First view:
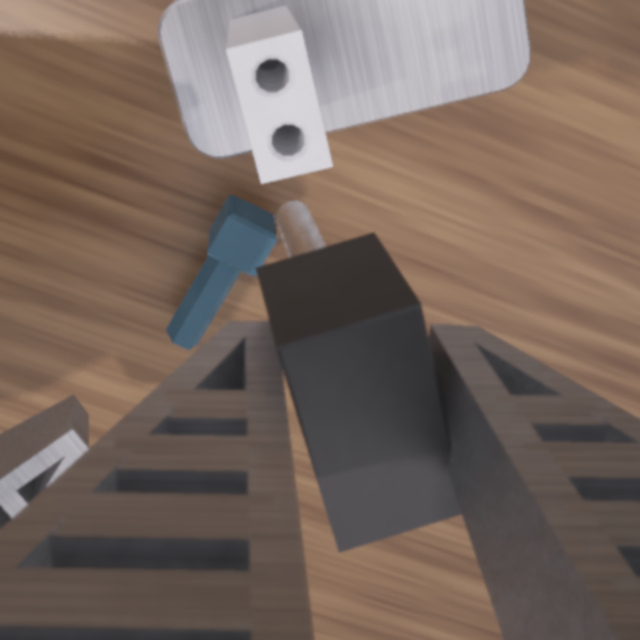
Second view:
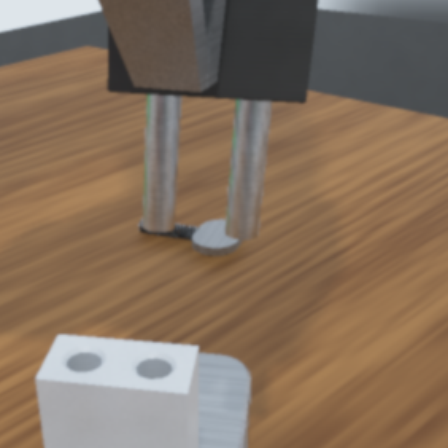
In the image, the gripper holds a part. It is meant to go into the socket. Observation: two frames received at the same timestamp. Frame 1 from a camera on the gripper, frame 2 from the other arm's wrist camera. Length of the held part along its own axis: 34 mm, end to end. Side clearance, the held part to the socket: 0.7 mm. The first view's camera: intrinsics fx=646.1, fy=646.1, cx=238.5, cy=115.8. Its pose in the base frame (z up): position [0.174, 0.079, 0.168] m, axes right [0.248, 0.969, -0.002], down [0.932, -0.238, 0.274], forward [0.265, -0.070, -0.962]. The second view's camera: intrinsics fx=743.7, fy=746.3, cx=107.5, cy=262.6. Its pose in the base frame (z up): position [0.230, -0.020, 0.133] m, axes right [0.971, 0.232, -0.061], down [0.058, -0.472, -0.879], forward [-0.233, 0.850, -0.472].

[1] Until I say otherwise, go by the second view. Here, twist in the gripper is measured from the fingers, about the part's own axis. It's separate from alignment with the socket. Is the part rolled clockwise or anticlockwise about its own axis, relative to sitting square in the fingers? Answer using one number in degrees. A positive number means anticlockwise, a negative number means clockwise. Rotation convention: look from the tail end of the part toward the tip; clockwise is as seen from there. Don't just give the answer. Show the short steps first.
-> Across its tip, its midline runs from [143, 225] to [257, 235]
Square in the fingers, that would run from [148, 220] to [254, 241]
So it's rolled about 16° anticlockwise
=> 16
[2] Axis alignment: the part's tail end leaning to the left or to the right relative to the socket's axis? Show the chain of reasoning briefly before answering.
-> Tip at [199, 230]
10 mm back along its center line: [204, 162]
If it were straight, that would be at [199, 164]
The difference has a component of 5.3 px to the right
At about 7.25 px/mm, that's 5.3 / 7.25 = 0.7 mm
Its tail end leans asin(0.7 / 10) = 4° that way, so its tip points to the left
=> right
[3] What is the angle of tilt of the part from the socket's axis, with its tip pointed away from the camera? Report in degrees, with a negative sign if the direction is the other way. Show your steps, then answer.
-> If it were straight, the part would be seen about 64° from end-on
It's seen about 70° from end-on
Its tail end leans 70 - 64 = 6° further from the camera, so its tip points nearer to the camera
=> -6
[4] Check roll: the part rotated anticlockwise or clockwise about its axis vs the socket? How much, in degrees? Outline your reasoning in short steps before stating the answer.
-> Across its tip, its midline runs from [143, 225] to [257, 235]
Matched to the socket, that would run from [143, 224] to [257, 235]
So it's rolled about 1° anticlockwise
=> anticlockwise, 1 deg
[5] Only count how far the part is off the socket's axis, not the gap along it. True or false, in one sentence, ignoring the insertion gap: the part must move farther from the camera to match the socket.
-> True, it must move farther from the camera.
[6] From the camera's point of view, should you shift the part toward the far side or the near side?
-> The far side
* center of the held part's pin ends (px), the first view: [302, 253]
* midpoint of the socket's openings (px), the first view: [280, 109]
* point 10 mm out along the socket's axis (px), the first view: [284, 126]
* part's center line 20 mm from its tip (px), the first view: [339, 343]
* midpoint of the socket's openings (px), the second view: [118, 362]
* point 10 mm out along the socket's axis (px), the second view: [115, 311]
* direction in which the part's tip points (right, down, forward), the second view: [-0.02, 0.92, 0.40]
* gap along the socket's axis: 26.0 mm
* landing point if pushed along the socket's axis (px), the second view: [200, 375]
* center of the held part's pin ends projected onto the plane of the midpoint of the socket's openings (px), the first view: [289, 184]
